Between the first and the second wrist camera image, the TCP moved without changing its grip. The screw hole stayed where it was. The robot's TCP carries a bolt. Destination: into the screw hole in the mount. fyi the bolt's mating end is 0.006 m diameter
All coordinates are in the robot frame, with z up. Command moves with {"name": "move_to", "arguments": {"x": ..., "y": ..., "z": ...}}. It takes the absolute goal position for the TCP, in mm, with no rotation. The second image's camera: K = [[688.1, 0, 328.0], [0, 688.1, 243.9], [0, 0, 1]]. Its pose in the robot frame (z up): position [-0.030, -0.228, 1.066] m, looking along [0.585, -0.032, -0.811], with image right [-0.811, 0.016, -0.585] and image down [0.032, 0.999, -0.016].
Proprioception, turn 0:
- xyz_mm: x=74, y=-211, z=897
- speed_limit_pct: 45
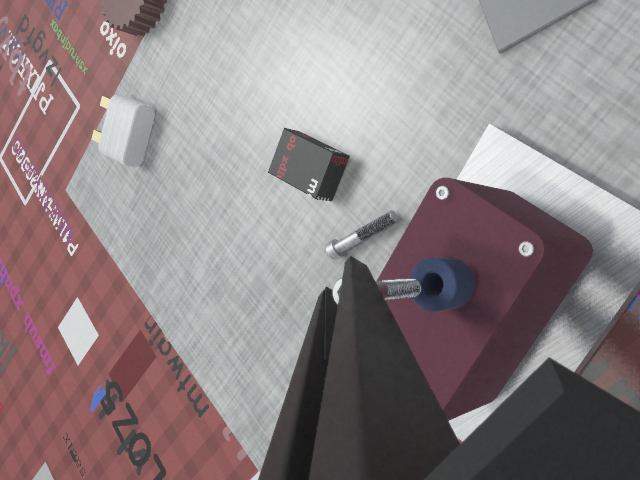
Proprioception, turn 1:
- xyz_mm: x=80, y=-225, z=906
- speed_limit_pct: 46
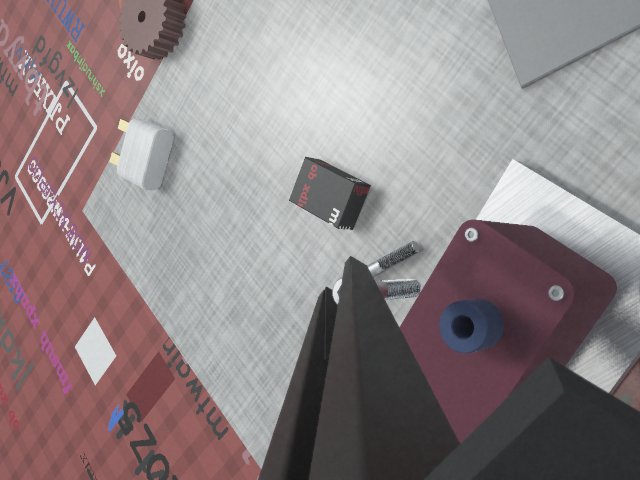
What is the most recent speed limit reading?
46%

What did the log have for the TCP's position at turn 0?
x=74, y=-211, z=897

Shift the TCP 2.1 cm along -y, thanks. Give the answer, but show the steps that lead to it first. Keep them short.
Now at x=80, y=-225, z=906
Move by x=0, y=-21, z=0
x: 80 + 0 = 80
y: -225 - 21 = -246
z: 906 + 0 = 906
Answer: {"name": "move_to", "arguments": {"x": 80, "y": -246, "z": 906}}
